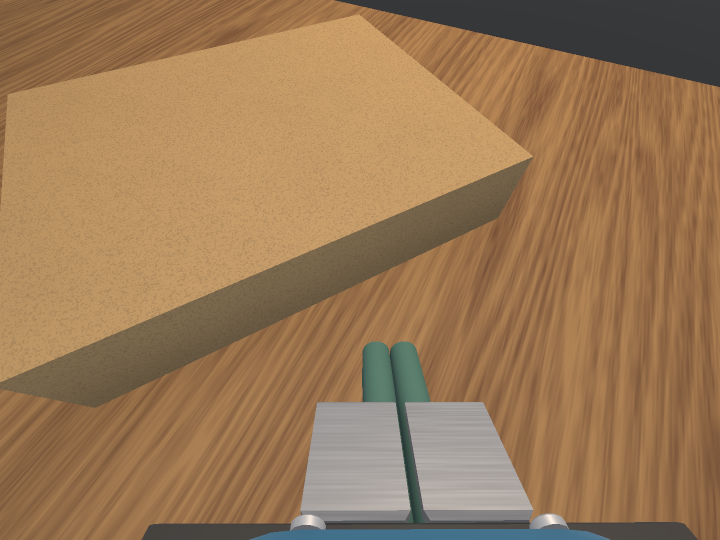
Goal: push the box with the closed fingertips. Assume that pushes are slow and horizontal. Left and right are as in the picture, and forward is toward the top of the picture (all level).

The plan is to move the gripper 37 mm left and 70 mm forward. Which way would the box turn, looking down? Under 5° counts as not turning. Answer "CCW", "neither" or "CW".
neither
